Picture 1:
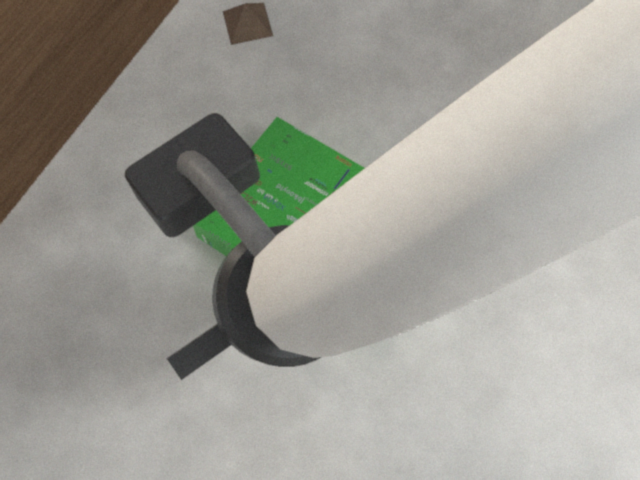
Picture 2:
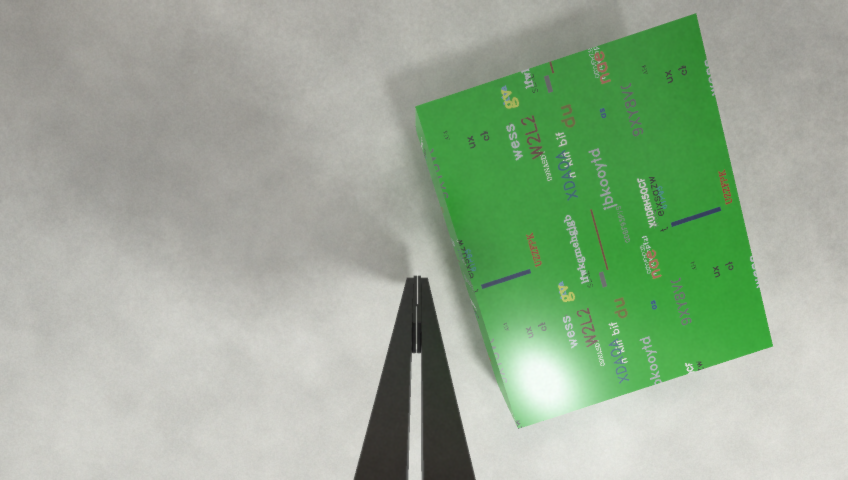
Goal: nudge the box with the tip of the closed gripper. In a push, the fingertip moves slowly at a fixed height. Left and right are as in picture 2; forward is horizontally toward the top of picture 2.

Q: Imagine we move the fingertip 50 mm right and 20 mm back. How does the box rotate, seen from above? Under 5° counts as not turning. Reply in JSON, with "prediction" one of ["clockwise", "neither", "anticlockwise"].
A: {"prediction": "anticlockwise"}
